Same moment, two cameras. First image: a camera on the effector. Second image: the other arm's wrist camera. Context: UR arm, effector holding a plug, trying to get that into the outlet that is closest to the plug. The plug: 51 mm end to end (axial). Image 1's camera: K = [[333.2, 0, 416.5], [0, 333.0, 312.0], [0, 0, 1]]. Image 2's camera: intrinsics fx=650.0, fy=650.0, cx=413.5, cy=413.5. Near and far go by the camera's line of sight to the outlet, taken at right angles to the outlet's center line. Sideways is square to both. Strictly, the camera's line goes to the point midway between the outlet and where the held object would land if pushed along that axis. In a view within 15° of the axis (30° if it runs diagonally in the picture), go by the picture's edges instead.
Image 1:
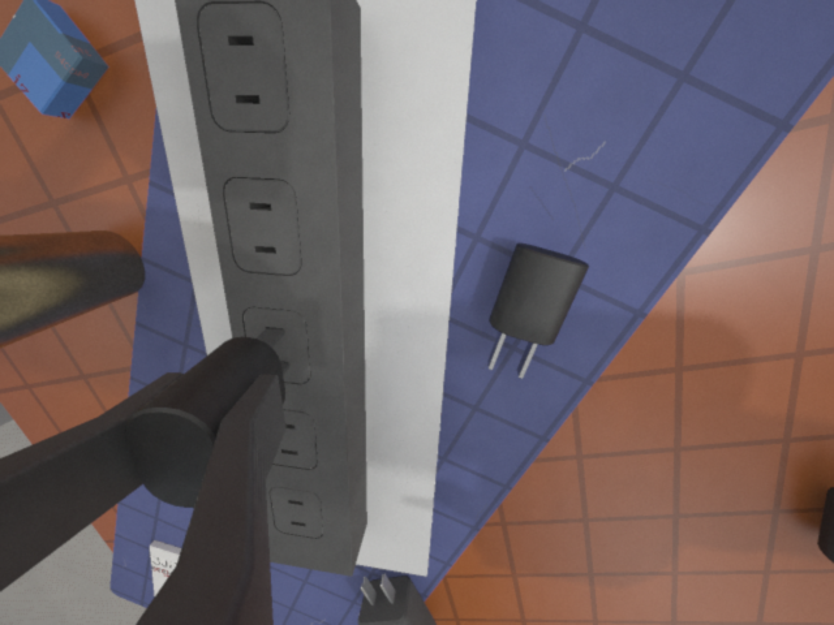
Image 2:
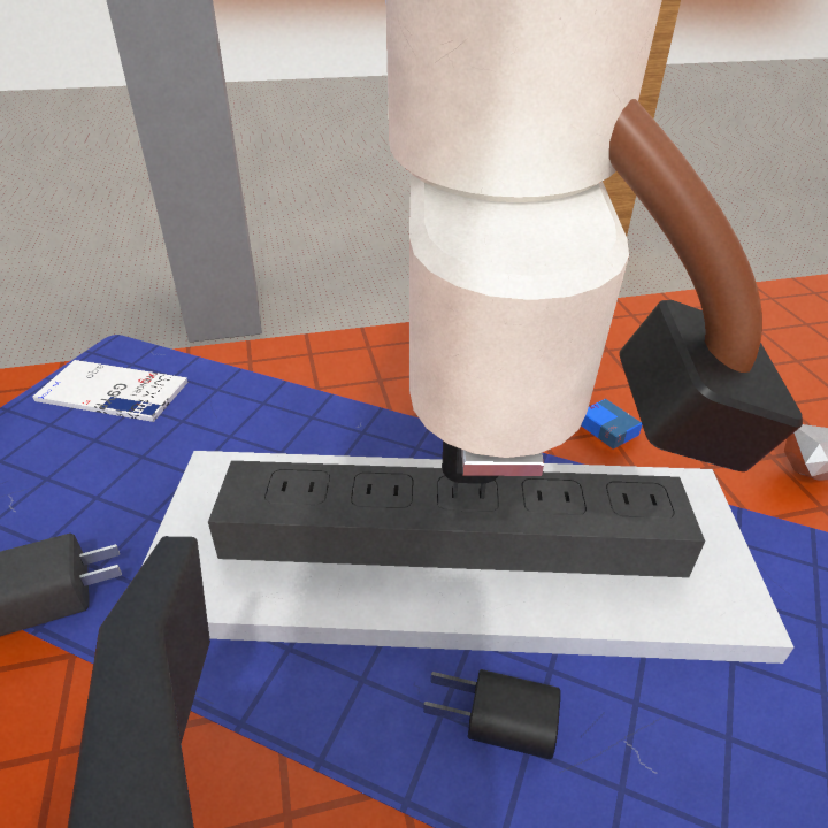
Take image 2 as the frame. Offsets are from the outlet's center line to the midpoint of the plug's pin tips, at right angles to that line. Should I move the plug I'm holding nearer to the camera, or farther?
I should move it farther.
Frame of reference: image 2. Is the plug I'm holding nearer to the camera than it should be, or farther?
It's nearer than it should be.
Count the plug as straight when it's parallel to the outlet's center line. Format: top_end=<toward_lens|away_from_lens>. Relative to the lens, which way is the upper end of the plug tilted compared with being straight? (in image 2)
top_end=toward_lens
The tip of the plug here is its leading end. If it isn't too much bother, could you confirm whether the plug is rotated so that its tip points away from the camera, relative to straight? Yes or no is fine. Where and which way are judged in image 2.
Yes
